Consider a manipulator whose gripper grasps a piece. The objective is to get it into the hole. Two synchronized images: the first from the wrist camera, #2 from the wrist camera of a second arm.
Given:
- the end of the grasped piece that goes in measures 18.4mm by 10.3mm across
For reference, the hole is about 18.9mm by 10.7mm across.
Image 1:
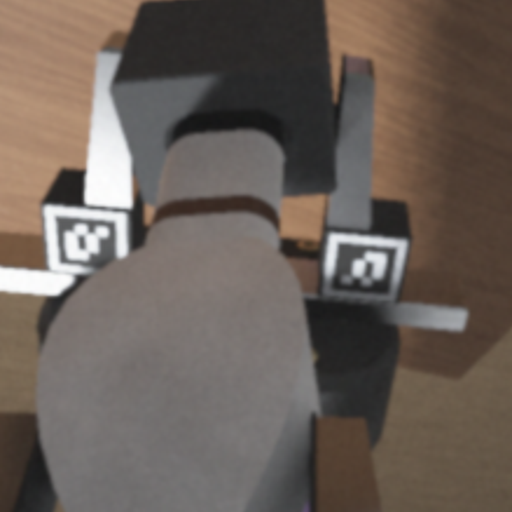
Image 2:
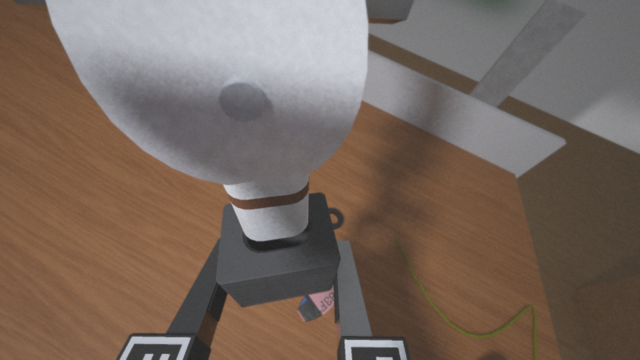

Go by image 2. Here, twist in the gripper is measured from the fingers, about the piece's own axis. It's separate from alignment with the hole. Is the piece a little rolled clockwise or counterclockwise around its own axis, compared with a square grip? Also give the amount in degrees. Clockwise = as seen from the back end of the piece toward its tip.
counterclockwise, 7.1 degrees
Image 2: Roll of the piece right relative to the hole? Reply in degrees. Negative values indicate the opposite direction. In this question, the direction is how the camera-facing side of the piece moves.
0.0
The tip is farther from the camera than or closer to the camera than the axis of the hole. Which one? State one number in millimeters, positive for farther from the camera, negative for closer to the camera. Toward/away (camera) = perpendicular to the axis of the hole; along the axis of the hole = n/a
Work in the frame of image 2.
0.1
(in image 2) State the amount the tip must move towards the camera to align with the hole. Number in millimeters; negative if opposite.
0.1
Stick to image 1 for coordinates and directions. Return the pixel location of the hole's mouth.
(228, 142)
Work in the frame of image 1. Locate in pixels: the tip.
(225, 157)
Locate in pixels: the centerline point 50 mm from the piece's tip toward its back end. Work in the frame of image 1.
(185, 431)
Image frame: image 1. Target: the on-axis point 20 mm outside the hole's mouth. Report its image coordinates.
(216, 225)
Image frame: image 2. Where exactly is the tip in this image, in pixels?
(276, 223)
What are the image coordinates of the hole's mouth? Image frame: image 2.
(278, 230)
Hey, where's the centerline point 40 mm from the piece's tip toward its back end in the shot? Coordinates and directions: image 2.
(250, 91)
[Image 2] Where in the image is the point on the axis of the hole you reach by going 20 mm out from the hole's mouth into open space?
(270, 189)
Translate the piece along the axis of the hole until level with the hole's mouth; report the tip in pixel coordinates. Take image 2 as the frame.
(277, 230)
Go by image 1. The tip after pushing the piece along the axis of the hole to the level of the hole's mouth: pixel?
(228, 141)
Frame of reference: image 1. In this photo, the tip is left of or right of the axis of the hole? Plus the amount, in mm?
left, 0.1 mm
